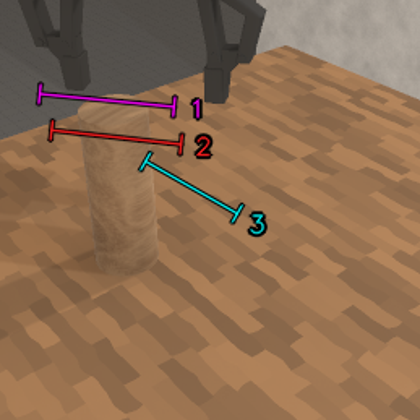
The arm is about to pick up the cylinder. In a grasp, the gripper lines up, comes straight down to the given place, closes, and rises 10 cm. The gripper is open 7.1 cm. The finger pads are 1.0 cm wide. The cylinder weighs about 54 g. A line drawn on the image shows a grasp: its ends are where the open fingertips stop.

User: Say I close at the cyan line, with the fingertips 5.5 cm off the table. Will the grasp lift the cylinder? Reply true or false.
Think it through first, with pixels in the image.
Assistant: Open fingertips: (145, 161) and (237, 213)
Way in: a finger hits the cylinder at (132, 96).
Answer: false
